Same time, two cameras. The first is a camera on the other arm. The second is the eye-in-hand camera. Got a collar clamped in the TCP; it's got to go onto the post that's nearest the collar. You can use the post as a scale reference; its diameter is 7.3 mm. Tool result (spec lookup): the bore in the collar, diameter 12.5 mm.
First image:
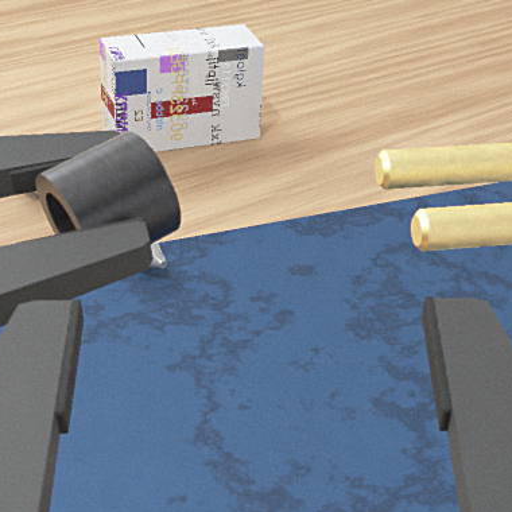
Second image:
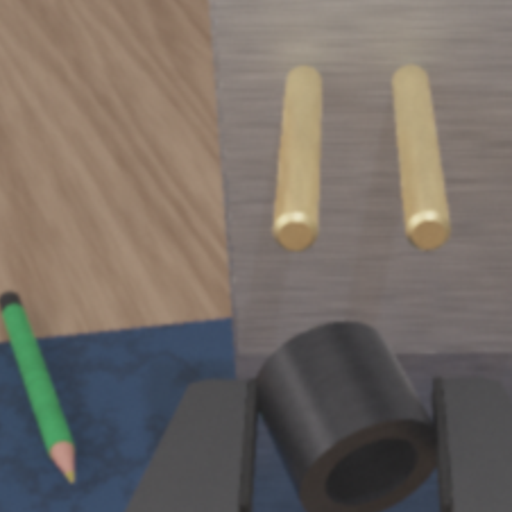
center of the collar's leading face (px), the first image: [151, 181]
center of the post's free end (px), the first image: [379, 170]
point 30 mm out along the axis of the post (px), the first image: [220, 180]
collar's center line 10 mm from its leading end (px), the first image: [102, 206]
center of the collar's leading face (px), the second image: [320, 373]
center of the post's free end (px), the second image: [295, 235]
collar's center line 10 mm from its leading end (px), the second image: [349, 428]
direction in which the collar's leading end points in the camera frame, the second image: [-0.37, -0.72, 0.59]
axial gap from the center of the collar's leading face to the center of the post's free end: 43.1 mm
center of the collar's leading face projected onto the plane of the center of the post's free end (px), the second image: [323, 216]
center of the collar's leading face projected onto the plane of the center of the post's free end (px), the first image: [388, 166]
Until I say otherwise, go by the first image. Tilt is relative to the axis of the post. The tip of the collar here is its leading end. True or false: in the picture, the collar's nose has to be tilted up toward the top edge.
False
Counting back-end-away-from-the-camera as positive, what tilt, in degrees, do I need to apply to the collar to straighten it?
13 degrees
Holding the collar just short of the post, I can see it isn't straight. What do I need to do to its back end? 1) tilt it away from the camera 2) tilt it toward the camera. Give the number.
1
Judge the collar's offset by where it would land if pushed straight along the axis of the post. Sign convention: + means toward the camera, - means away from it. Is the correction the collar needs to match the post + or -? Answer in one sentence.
The correction is -.
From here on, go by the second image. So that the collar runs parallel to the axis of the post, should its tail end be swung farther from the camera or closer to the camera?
closer
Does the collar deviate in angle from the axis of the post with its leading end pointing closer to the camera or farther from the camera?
closer
